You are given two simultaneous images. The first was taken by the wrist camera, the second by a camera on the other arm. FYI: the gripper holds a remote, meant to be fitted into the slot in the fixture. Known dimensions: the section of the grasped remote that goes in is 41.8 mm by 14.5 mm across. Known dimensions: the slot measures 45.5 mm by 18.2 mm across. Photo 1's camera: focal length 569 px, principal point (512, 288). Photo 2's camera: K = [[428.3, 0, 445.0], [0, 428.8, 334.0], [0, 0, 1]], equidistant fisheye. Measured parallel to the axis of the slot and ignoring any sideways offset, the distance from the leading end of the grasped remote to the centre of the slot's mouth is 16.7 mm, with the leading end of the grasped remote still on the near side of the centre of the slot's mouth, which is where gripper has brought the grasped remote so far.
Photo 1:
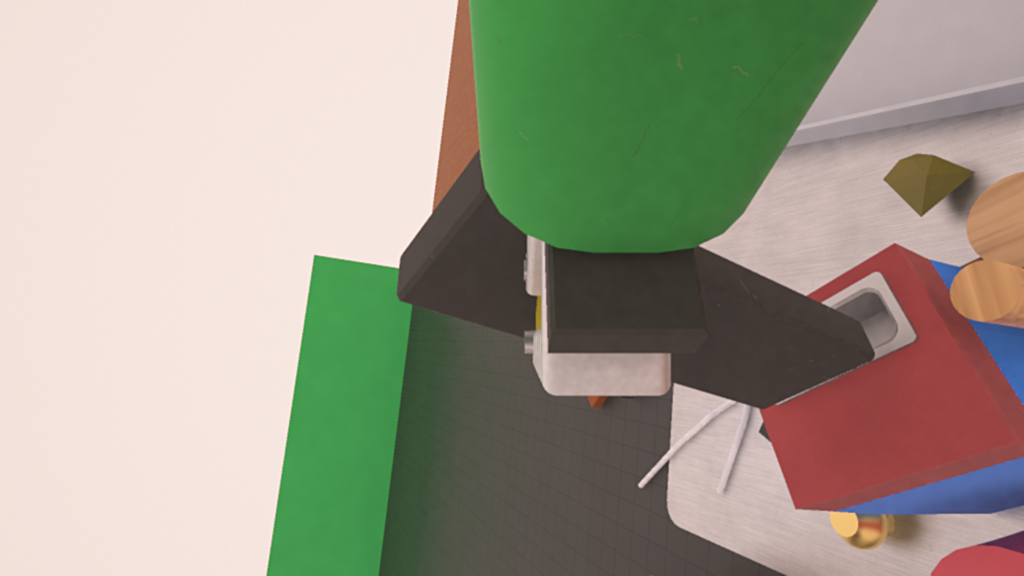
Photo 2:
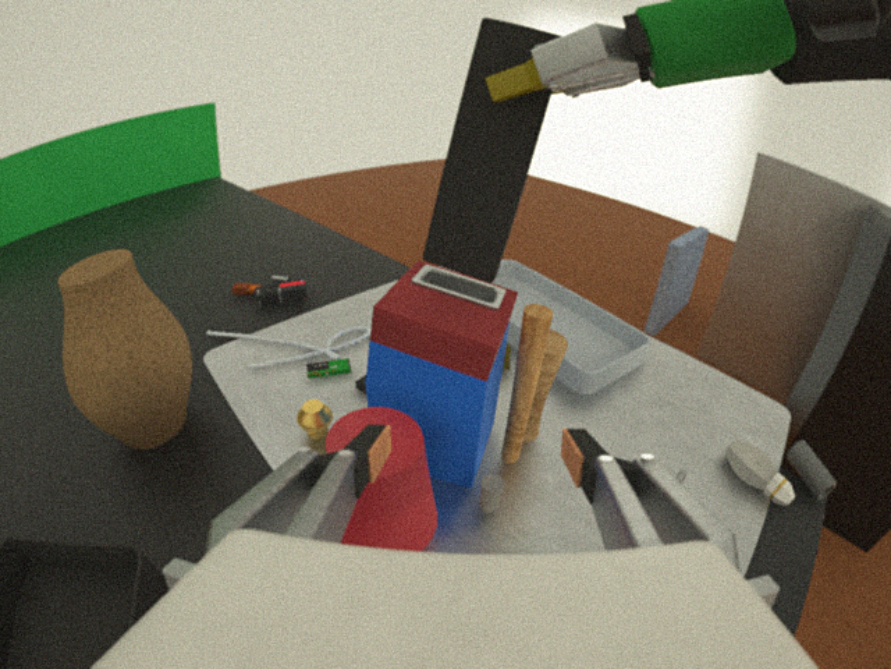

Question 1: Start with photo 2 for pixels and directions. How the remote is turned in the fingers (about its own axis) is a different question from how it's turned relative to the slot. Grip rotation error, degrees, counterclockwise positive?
+9°

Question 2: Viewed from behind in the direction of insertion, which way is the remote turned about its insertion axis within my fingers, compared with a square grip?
Anticlockwise

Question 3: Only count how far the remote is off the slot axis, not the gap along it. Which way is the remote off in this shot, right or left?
It's off to the left.

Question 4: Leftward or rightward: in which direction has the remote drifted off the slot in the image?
Leftward

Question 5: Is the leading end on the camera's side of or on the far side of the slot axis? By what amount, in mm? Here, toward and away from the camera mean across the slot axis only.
camera's side, 12.5 mm

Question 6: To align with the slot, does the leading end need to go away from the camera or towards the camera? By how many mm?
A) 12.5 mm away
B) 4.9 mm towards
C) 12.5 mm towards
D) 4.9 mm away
A

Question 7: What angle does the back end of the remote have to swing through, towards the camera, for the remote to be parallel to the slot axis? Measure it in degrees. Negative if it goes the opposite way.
3

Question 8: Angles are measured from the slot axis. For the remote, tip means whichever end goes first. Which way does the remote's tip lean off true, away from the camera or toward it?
Toward

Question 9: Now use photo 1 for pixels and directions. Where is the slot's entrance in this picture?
(823, 341)

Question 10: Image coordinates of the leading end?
(808, 367)

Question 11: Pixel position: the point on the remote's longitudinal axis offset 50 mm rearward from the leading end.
(702, 327)

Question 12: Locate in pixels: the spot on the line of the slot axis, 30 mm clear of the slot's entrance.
(768, 325)

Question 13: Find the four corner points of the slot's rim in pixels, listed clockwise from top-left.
(761, 348), (872, 286), (898, 333), (778, 391)

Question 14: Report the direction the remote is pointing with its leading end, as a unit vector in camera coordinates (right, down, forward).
[0.84, 0.29, 0.46]

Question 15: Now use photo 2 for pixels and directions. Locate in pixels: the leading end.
(459, 268)

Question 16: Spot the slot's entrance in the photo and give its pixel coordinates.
(459, 285)

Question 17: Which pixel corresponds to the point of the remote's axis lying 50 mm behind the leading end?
(482, 183)

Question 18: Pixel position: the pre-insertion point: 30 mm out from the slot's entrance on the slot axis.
(470, 239)

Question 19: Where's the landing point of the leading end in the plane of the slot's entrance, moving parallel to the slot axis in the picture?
(453, 293)

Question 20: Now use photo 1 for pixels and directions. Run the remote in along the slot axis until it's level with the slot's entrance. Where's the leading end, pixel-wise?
(837, 374)

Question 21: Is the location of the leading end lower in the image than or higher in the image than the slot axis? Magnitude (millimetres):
lower, 9.7 mm

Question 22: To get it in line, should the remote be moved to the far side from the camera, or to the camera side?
To the far side from the camera, 8.3 mm.
